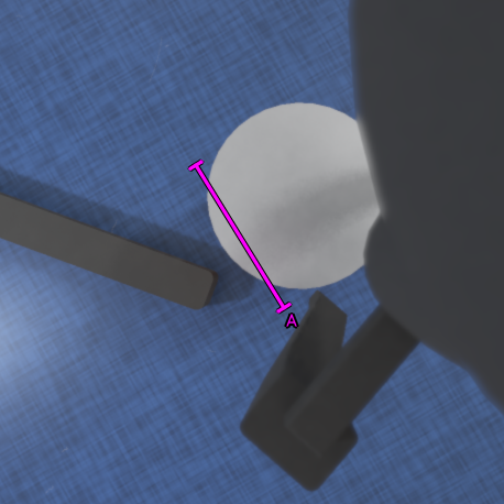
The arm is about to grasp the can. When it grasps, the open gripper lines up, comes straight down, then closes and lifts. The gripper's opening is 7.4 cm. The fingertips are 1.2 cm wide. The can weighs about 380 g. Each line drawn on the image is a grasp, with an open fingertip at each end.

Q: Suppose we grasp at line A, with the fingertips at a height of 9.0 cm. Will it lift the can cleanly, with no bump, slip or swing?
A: No
